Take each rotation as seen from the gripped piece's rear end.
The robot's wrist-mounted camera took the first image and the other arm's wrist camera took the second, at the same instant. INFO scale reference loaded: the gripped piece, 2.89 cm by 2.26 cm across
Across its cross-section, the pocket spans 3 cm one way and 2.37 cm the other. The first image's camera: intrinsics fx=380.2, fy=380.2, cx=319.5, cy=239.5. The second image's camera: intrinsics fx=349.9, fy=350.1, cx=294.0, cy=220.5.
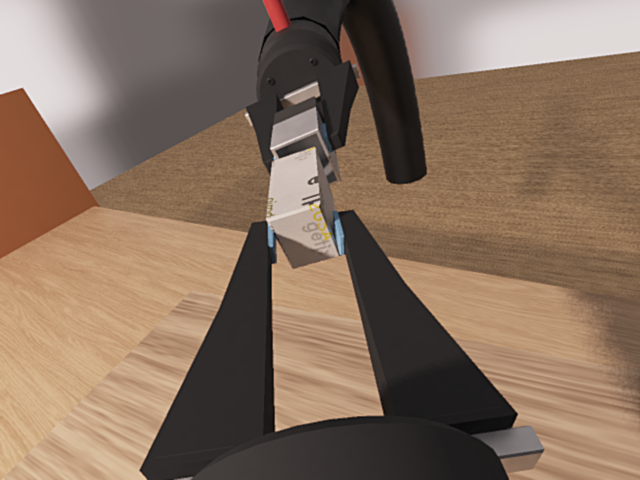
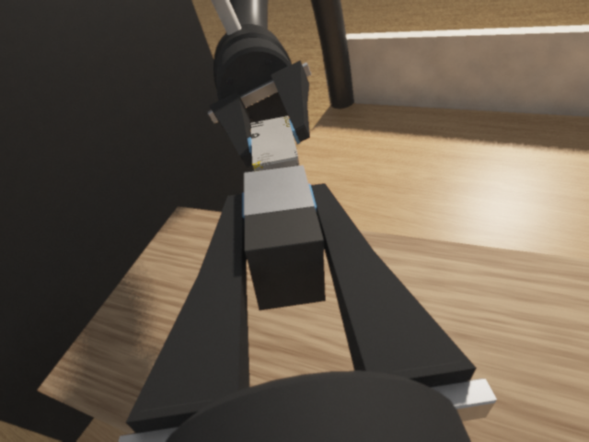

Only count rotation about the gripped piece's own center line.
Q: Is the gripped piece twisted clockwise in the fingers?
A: no
